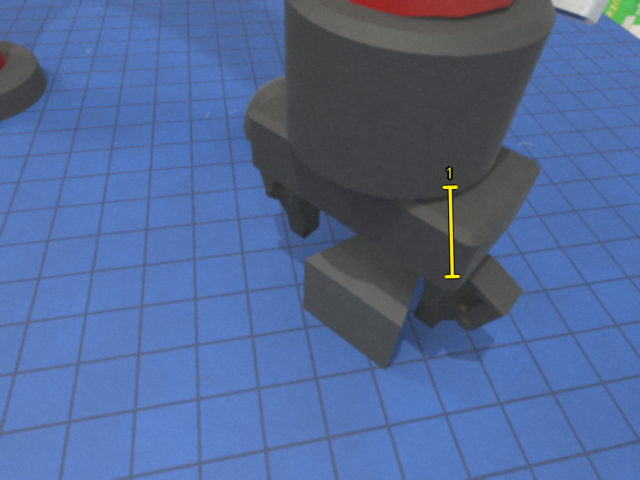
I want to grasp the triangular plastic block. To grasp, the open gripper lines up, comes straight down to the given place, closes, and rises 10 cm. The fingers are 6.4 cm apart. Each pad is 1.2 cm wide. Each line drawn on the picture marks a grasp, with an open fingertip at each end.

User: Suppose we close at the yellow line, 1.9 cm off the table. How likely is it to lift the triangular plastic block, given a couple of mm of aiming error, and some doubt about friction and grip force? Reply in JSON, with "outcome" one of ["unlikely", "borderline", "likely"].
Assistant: {"outcome": "unlikely"}

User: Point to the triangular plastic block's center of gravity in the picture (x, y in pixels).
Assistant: (381, 278)
